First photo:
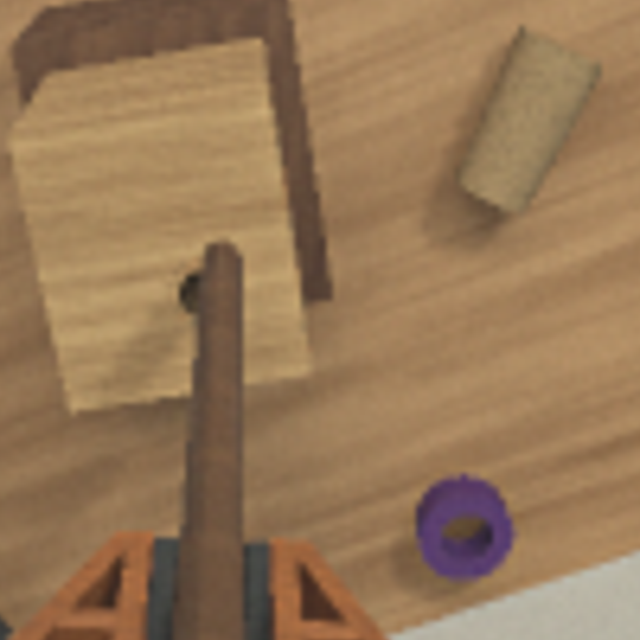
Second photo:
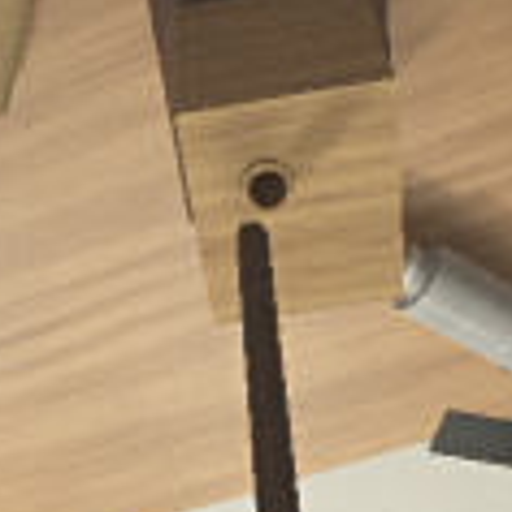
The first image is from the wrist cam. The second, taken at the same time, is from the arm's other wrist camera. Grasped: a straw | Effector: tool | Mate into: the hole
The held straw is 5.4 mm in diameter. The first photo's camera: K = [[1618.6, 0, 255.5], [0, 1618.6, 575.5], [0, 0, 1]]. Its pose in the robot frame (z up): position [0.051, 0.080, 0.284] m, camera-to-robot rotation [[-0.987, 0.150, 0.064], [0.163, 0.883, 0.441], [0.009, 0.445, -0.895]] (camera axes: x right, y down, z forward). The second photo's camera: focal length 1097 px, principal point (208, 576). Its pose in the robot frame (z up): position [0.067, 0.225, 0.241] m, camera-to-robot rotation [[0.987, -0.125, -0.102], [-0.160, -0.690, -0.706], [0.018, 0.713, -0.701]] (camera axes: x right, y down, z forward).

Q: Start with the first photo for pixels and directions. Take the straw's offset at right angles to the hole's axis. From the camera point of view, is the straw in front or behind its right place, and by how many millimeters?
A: In front, 6.1 mm
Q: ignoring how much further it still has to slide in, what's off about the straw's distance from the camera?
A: it's too close
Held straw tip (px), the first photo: (221, 260)
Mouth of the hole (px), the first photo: (203, 294)
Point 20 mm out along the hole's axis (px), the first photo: (200, 341)
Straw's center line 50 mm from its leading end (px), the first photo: (217, 391)
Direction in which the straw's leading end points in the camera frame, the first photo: [-0.01, -0.45, 0.90]
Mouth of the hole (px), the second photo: (267, 189)
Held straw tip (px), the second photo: (251, 236)
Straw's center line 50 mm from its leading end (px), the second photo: (269, 422)
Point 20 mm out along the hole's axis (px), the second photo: (275, 251)
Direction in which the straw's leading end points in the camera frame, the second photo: [-0.02, -0.71, 0.70]
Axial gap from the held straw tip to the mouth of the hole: 4.4 mm
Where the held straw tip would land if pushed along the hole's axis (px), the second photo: (250, 223)
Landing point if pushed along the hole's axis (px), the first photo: (222, 251)
